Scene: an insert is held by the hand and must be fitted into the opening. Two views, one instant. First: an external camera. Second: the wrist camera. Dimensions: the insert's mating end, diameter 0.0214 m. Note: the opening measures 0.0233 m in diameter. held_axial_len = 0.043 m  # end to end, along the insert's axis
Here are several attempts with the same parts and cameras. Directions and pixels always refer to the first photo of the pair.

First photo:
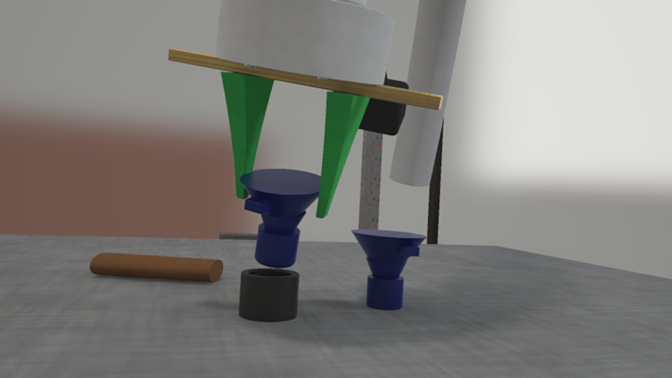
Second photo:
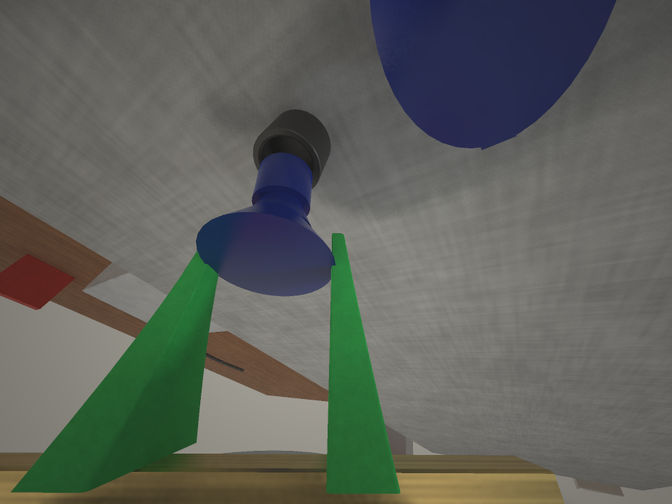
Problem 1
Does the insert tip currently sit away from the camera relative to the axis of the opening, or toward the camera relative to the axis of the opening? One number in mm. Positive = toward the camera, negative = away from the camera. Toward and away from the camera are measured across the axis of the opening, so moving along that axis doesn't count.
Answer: +1

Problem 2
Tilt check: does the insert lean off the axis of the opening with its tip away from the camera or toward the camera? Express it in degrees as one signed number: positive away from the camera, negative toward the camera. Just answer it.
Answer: +15.4

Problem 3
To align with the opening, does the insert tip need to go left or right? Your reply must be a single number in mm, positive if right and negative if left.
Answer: -2
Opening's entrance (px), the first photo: (270, 272)
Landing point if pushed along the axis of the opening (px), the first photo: (274, 272)
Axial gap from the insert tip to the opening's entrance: 7 mm

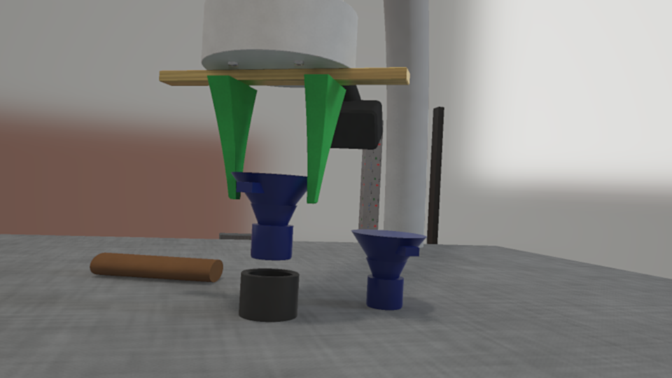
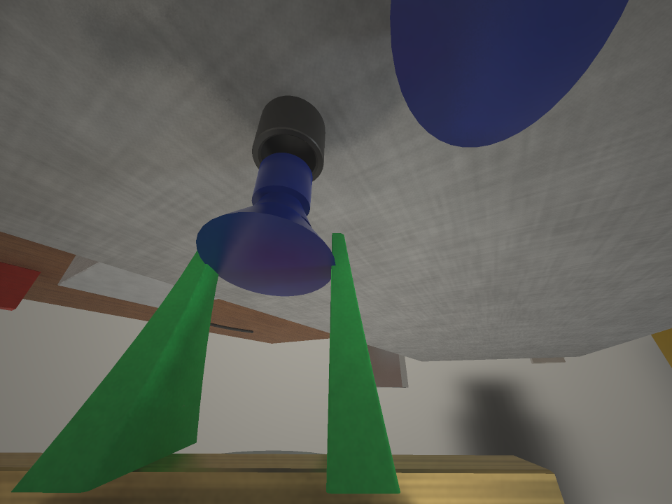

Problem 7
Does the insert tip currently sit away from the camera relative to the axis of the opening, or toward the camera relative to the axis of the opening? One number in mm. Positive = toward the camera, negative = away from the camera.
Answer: 0

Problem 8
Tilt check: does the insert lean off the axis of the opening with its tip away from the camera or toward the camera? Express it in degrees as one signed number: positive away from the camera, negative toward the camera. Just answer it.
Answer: 0.0

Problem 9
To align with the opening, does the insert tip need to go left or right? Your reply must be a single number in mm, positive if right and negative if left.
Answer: 0
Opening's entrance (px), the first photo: (270, 272)
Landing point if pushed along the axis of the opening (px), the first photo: (270, 272)
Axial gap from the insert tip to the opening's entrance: 8 mm
